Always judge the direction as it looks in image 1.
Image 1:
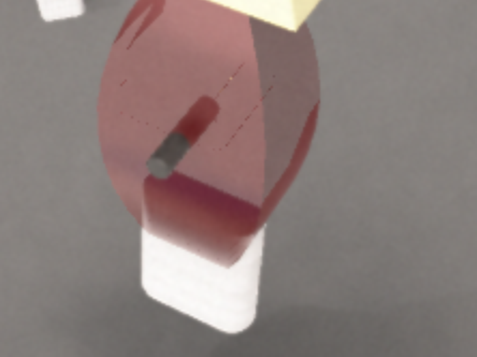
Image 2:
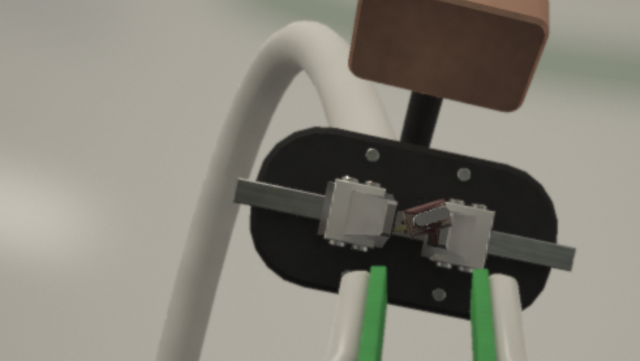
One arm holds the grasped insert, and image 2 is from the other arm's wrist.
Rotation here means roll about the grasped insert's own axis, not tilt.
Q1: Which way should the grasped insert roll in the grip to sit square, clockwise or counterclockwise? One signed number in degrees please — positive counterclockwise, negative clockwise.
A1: 28.6
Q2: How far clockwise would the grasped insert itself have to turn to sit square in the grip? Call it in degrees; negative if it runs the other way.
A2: -28.6
